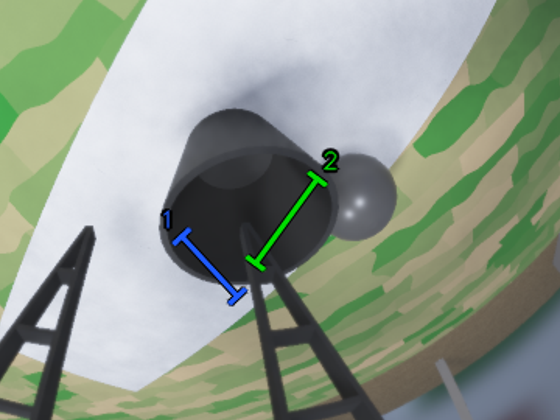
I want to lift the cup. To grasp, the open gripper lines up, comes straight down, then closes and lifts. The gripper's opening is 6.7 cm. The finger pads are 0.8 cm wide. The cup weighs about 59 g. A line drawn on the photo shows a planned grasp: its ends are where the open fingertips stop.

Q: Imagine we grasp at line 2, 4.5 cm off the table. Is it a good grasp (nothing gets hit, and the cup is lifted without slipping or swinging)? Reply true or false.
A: false
